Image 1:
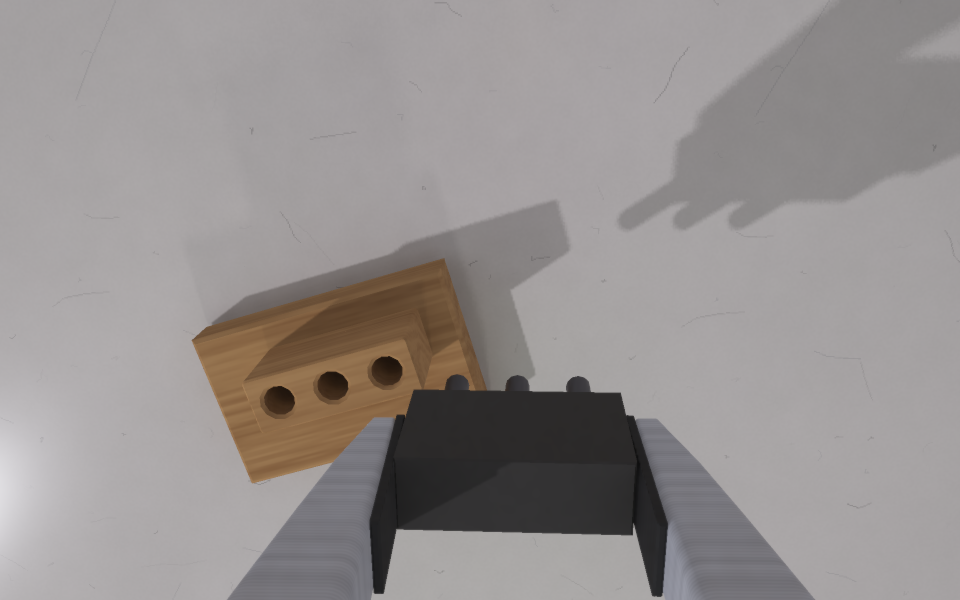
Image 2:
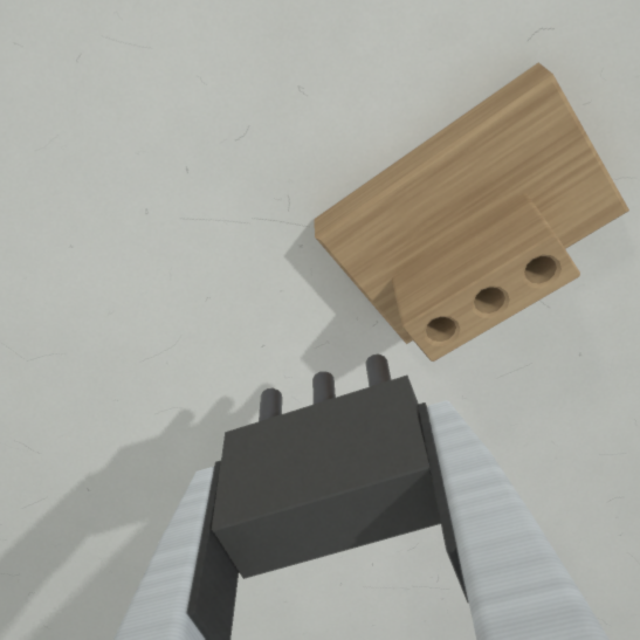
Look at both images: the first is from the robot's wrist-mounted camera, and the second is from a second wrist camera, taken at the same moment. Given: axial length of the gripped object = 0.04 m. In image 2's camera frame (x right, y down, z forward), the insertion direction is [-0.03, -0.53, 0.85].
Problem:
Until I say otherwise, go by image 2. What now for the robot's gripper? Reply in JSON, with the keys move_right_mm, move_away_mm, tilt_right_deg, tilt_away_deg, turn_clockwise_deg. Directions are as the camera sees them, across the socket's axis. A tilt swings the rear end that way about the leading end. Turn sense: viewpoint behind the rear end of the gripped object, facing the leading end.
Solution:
{"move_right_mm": 37.9, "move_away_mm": -6.7, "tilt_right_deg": -1, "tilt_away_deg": 3, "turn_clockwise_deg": -17}
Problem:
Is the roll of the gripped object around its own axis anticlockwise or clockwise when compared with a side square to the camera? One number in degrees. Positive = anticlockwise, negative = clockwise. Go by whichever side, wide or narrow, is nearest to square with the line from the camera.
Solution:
+17.6
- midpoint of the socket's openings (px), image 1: [332, 387]
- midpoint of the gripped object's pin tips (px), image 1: [517, 386]
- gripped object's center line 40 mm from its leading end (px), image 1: [514, 497]
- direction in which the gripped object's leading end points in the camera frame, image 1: [0.06, -0.33, 0.94]
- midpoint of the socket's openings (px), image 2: [490, 302]
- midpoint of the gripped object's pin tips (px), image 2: [323, 380]
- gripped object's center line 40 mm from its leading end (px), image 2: [331, 525]
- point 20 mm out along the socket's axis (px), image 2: [516, 360]
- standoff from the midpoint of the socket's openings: 5 mm
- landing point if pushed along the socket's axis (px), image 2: [322, 365]
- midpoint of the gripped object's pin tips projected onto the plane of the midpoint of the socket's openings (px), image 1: [517, 376]
